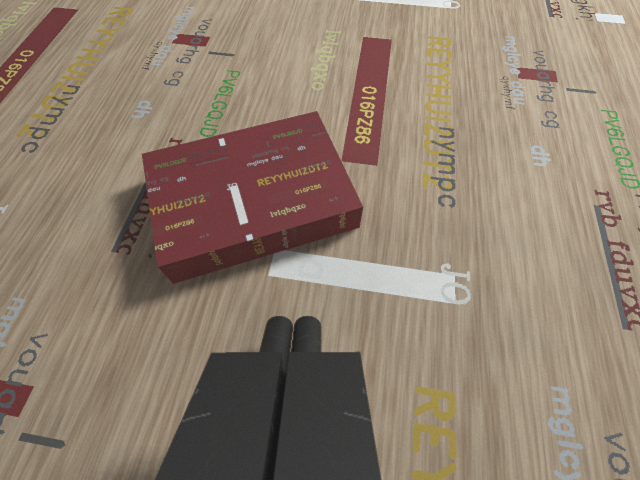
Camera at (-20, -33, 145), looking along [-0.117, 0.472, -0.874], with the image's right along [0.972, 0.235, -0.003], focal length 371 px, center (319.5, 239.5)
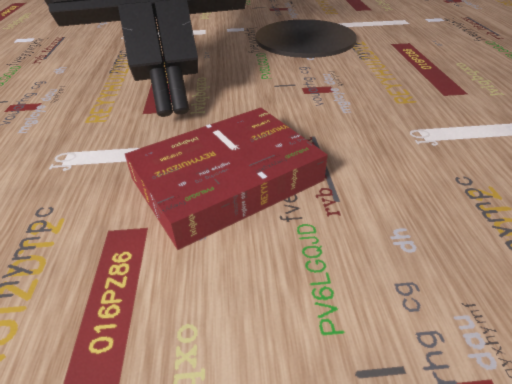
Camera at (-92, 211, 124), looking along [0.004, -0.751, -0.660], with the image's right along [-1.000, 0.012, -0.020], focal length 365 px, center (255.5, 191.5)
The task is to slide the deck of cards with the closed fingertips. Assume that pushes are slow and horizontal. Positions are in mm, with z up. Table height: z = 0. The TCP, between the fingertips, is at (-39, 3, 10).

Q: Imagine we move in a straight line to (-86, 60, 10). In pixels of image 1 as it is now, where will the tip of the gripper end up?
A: (228, 182)

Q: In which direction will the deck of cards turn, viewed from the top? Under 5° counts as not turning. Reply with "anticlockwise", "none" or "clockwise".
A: clockwise
